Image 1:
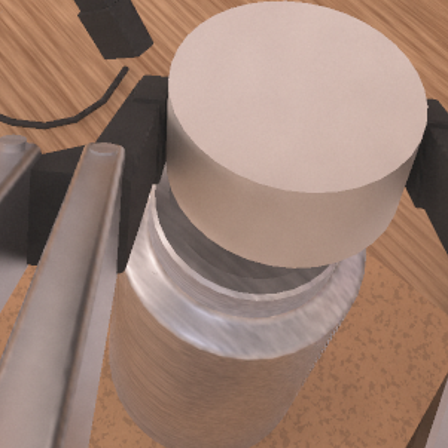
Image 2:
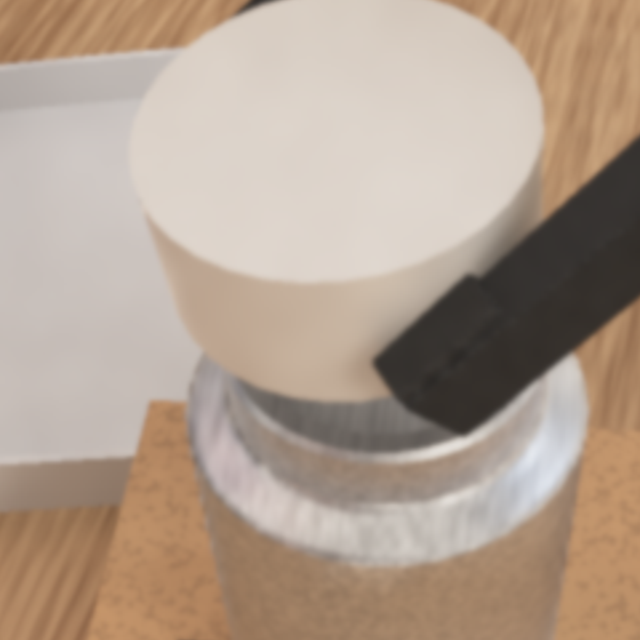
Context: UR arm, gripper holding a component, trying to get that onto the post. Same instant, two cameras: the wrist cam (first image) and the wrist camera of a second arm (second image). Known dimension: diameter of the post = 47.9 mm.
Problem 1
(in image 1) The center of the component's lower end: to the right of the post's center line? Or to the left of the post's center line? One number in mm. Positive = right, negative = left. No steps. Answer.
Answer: 4.1
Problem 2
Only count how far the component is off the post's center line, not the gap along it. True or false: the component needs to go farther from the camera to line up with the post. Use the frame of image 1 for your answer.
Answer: False
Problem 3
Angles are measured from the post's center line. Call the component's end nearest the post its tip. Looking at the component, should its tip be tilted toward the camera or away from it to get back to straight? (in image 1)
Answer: away
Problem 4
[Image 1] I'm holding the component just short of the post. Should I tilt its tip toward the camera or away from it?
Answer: Away from the camera.
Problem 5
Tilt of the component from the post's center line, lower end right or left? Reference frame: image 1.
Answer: Right
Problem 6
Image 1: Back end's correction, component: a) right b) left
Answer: a
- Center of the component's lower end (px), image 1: [283, 160]
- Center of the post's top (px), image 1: [252, 196]
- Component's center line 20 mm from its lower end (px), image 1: [294, 100]
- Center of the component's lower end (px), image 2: [353, 246]
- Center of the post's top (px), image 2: [384, 329]
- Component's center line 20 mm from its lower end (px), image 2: [337, 147]
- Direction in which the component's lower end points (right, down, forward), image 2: [0.08, 0.51, 0.85]
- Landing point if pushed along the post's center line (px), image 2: [357, 314]
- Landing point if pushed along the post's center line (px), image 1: [272, 191]
